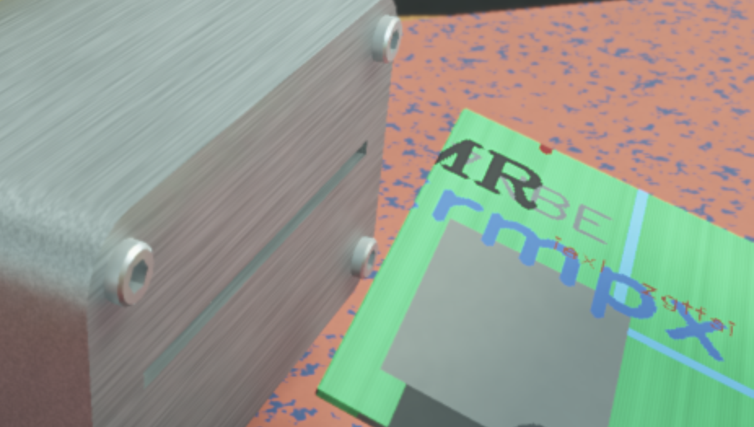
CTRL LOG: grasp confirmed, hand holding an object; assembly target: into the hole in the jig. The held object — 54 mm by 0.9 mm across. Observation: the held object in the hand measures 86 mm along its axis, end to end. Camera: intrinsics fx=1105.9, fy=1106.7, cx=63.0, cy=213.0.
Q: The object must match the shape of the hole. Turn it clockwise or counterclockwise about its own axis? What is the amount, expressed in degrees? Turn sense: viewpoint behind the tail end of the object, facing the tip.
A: 1° clockwise

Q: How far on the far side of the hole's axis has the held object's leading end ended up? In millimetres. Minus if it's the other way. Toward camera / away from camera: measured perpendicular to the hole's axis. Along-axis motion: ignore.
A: -6.0

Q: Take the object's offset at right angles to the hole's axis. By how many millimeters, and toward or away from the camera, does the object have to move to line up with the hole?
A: 6.0 mm away from the camera.

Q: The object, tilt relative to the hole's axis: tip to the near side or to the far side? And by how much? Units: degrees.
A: 16° to the near side

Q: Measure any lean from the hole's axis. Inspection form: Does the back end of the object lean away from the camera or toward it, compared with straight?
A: The back end leans 16° away from the camera.
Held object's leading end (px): (401, 226)
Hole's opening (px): (272, 246)
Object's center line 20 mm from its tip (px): (593, 323)
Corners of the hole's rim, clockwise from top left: (366, 140), (365, 155), (145, 388), (144, 370)
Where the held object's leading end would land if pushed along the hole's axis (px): (267, 190)
